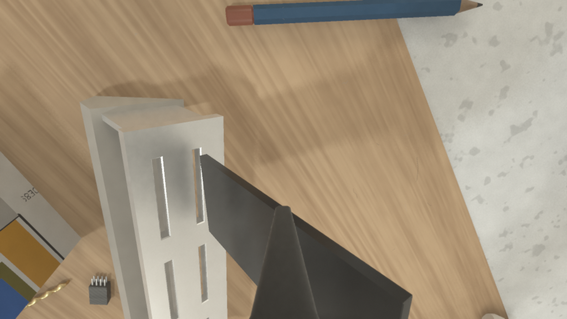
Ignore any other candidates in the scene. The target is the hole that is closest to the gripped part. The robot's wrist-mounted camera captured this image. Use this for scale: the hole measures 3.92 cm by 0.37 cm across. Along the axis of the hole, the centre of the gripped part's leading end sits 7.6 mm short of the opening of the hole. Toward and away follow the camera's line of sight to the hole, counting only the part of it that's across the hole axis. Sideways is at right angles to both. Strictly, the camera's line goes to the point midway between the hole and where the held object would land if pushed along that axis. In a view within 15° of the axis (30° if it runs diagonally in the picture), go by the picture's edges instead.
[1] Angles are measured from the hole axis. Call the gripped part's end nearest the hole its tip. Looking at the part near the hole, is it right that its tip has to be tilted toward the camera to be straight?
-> Yes
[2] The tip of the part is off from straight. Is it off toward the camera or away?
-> away
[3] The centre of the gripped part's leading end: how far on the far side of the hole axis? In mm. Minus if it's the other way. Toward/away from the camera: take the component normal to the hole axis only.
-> 0.1
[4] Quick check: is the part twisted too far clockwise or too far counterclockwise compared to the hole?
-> counterclockwise
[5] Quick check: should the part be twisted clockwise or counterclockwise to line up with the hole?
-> clockwise
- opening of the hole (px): (198, 188)
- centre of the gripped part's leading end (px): (207, 194)
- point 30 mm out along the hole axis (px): (237, 215)
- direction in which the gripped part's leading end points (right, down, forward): [-0.60, -0.29, 0.74]
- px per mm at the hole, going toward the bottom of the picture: 2.2
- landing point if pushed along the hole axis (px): (199, 188)
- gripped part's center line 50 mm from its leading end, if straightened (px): (285, 249)
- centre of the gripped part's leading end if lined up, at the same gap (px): (207, 194)
